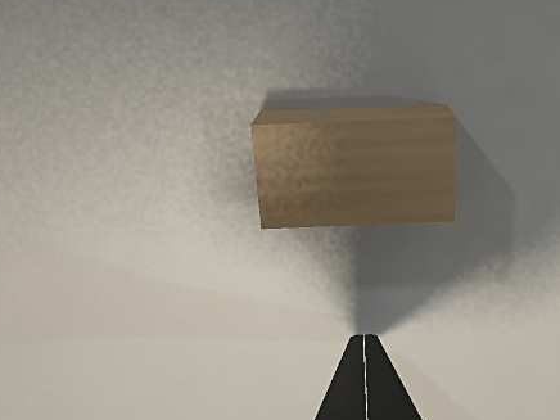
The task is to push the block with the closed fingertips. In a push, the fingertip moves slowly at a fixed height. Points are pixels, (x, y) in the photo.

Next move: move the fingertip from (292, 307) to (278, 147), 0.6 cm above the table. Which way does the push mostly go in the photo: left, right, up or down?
up

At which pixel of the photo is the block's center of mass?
(355, 165)

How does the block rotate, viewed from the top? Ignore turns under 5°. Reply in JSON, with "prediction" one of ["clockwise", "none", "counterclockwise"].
{"prediction": "clockwise"}
